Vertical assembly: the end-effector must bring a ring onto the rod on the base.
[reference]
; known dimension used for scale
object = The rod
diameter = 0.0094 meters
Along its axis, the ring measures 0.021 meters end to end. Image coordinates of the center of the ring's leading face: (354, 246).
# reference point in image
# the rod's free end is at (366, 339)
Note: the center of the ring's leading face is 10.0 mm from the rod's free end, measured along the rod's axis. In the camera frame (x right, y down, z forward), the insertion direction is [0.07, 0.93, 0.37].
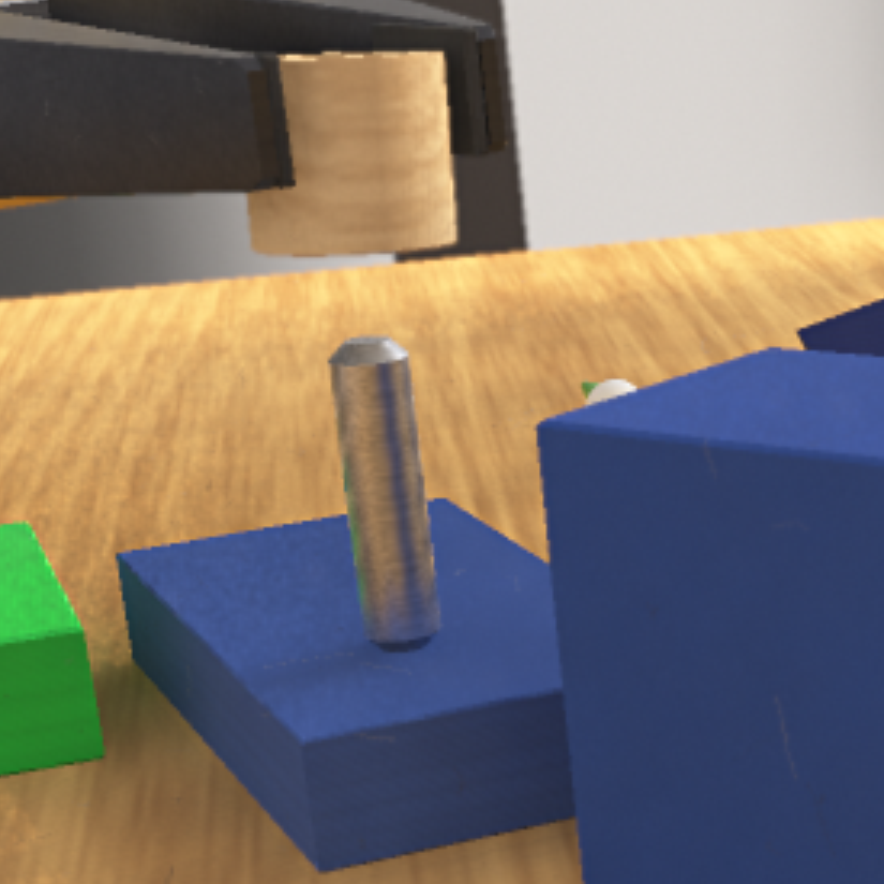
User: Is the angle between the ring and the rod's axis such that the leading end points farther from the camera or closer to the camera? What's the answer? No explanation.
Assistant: closer
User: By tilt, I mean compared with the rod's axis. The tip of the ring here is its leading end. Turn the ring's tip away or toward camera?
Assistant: away
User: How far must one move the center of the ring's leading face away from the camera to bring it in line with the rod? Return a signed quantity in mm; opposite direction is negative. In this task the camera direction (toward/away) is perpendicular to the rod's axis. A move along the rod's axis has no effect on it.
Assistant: -5
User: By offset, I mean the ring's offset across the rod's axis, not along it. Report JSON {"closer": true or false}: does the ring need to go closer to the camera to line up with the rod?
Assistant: {"closer": true}
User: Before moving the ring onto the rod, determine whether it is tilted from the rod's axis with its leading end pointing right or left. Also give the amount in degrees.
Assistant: left, 3 degrees
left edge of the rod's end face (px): (342, 342)
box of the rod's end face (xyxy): [343, 335, 389, 344]
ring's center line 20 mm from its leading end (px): (340, 66)
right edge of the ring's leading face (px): (456, 241)
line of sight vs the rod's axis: 80 degrees
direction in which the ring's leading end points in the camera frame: [0.03, 0.95, 0.31]
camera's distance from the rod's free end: 33.3 cm
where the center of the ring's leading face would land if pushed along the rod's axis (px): (365, 332)
